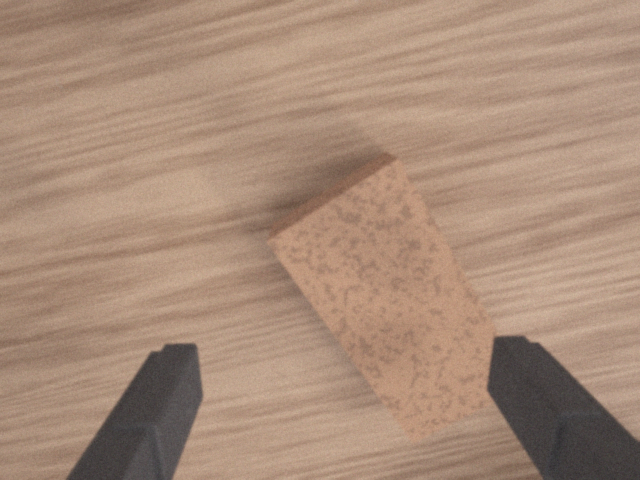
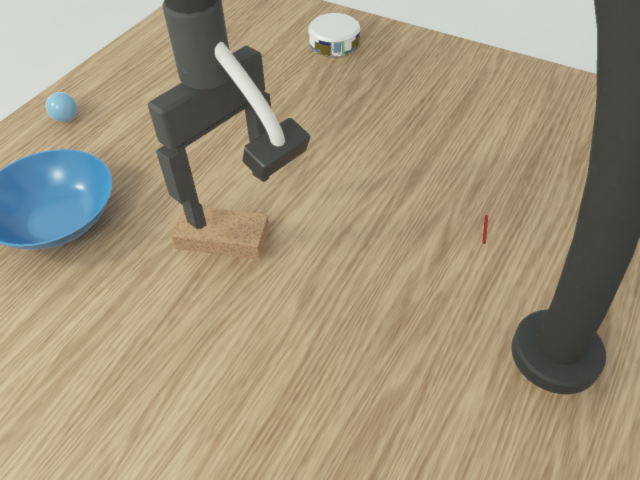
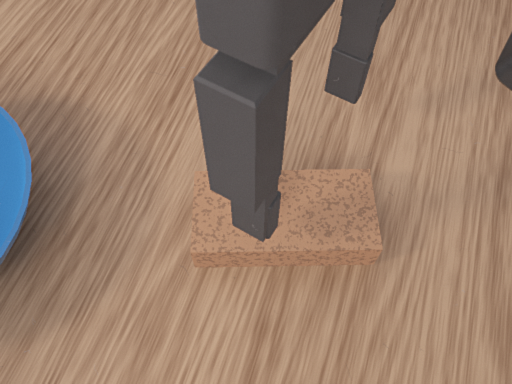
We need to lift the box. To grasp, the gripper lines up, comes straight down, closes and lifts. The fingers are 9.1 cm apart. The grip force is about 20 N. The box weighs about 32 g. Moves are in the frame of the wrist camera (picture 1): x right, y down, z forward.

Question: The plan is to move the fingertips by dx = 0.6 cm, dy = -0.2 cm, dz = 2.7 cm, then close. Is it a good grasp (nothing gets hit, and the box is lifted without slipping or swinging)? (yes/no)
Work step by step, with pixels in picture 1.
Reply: Open fingertips: [237, 341] and [473, 336]
Their height above the table: 2.1 cm
Way in: a finger hits the box at [488, 315].
Answer: no

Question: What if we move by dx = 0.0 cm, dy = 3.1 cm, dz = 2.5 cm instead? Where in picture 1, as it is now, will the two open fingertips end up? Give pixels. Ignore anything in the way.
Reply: [220, 431] and [461, 425]
